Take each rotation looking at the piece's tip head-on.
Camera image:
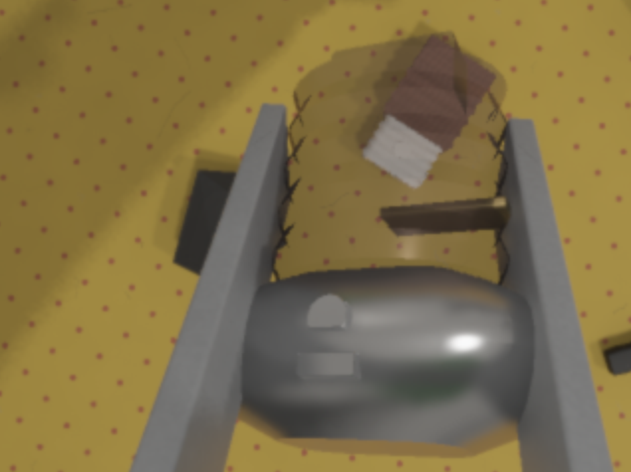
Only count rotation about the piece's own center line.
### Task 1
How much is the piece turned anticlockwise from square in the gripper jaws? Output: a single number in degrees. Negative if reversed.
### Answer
-21
